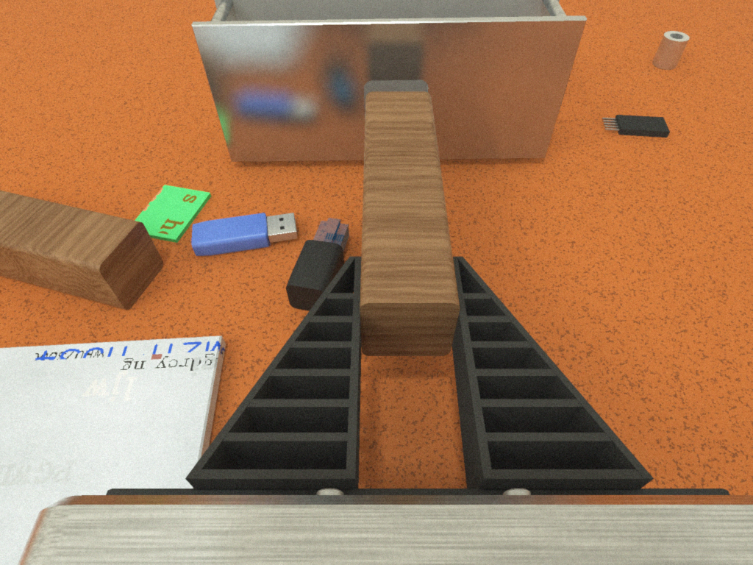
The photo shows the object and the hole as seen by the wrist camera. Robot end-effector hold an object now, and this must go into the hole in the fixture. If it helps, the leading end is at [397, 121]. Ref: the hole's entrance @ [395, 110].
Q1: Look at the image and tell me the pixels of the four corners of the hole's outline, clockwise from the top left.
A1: [363, 80], [428, 79], [424, 136], [365, 137]
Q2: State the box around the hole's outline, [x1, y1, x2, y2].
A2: [363, 79, 428, 137]
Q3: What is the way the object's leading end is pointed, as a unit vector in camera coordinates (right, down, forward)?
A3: [0.00, -0.77, 0.64]
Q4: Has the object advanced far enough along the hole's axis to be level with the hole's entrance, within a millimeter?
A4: no
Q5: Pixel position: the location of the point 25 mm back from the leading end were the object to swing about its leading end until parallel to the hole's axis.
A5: [399, 158]
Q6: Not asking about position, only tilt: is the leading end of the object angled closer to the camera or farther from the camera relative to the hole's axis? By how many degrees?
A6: 0 degrees
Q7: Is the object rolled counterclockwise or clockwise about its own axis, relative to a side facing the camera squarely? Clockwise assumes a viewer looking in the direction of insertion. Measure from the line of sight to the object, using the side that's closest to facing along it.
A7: clockwise
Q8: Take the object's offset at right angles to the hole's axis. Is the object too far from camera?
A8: No
